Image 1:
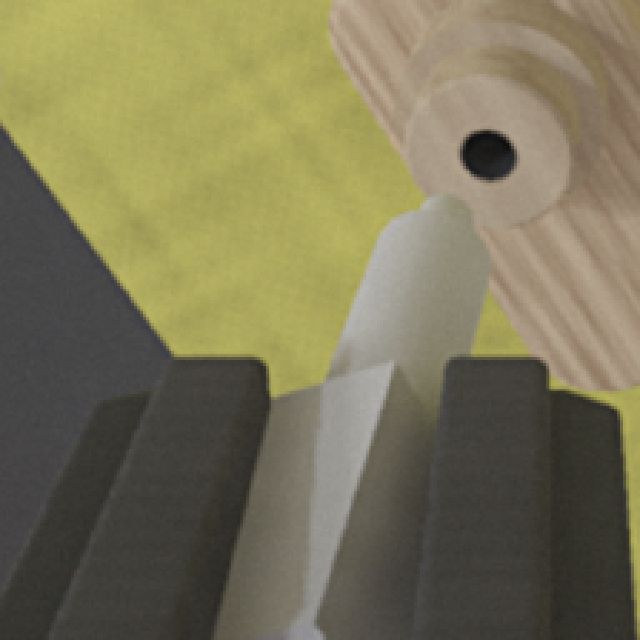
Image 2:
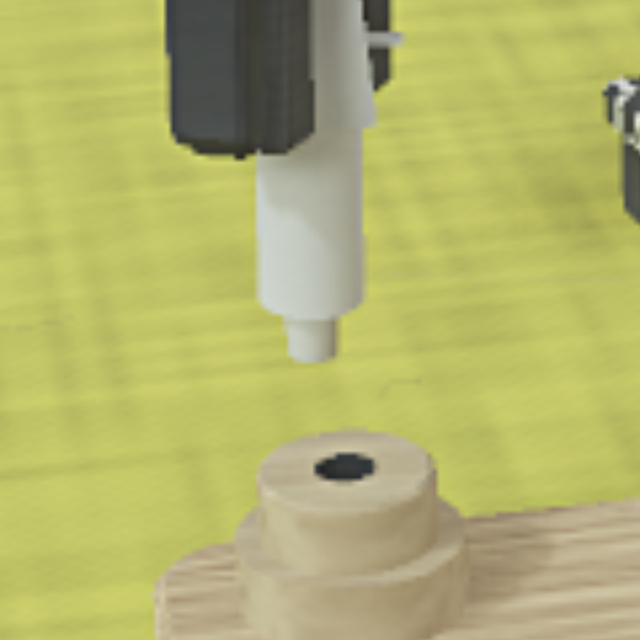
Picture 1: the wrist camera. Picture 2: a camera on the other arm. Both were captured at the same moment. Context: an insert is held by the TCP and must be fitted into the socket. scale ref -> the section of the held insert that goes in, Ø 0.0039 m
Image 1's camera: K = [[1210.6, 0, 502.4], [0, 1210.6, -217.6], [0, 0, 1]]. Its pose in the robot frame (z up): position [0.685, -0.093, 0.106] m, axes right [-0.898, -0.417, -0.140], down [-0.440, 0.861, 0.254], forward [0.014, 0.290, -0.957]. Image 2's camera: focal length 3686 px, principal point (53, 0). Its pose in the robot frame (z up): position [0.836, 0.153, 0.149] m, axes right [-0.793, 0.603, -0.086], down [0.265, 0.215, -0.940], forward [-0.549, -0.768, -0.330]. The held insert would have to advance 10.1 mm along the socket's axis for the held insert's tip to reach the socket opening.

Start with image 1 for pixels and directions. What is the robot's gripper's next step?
Tilt the insert's tail end 3.1° toward the camera, pivoting on its tip. Move the insert 1.7 mm right and 1.0 mm away from the camera. Then push it straight in.
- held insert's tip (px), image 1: (447, 216)
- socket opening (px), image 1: (488, 155)
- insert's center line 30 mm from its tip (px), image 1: (318, 624)
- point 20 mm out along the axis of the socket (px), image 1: (439, 331)
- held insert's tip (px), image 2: (313, 351)
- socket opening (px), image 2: (345, 467)
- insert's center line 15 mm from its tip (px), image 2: (308, 167)
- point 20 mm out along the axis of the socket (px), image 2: (329, 224)
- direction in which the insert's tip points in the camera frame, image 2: [0.05, 0.93, 0.37]
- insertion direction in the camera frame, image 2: [0.09, 0.94, 0.33]
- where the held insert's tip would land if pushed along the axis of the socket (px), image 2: (321, 473)
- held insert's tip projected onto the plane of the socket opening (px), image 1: (471, 139)
